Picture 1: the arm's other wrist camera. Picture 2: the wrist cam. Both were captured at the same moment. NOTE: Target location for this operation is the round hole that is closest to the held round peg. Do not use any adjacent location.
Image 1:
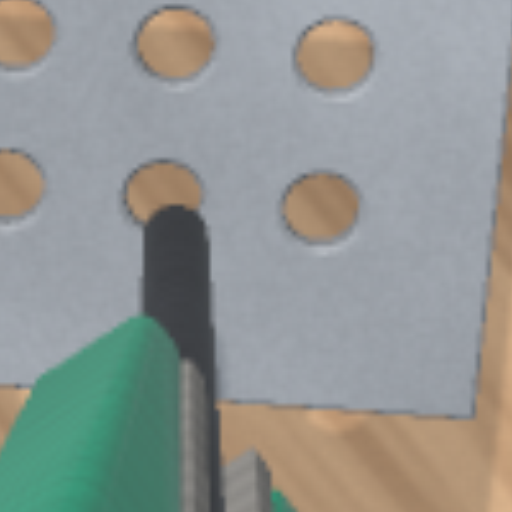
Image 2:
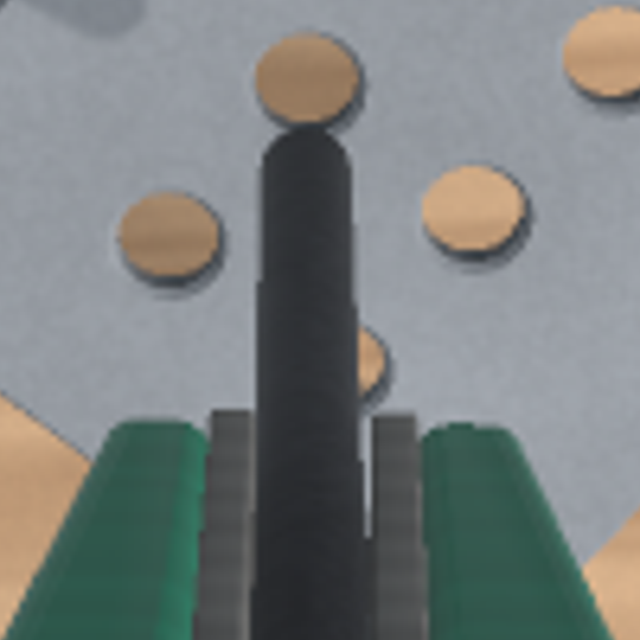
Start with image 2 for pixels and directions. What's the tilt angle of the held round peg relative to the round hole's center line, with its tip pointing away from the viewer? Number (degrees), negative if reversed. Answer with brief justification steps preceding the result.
If it were straight, the held round peg would be seen about 20° from end-on
It's seen about 21° from end-on
Its tail end leans 21 - 20 = 1° away from the viewer, so its tip points toward the viewer
Final answer: -1
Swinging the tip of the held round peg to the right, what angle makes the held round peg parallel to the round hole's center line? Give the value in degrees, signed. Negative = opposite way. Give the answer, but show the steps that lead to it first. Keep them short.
Tip at (305, 166)
50 mm back along its center line: (309, 610)
If it were straight, that would be at (298, 597)
The difference has a component of 11.6 px to the right
At about 24.74 px/mm, that's 11.6 / 24.74 = 0.5 mm
Its tail end leans asin(0.5 / 50) = 1° that way, so its tip points to the left
Final answer: 1
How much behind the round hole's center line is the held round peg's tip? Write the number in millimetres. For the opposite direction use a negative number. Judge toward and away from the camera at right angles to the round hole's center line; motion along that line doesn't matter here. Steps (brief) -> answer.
Image 2: tip at (305, 166), round hole at (305, 87)
Image 1: tip at (175, 233), round hole at (163, 201)
Let g be the gap along the axis, d the offset away from image 2's camera, and s the offset to the right in image 2
s ≈ 0.1 mm
In image 2 it looks 4.2 mm out along the axis: 0.33 g + 0.94 d = 4.2
In image 1 it looks 2.3 mm out along the axis: 0.31 g - 0.54 d - 0.78 s = 2.3
Solving: g = 9.6 mm, d = 1.1 mm
Final answer: 1.1
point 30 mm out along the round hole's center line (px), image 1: (163, 340)
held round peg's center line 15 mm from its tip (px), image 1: (177, 300)
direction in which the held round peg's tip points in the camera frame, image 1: [-0.01, -0.23, 0.97]
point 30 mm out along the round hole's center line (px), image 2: (301, 292)
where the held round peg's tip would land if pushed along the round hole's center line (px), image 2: (306, 106)
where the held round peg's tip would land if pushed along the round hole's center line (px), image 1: (174, 193)
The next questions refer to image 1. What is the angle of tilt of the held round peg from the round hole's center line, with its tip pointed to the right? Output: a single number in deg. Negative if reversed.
0
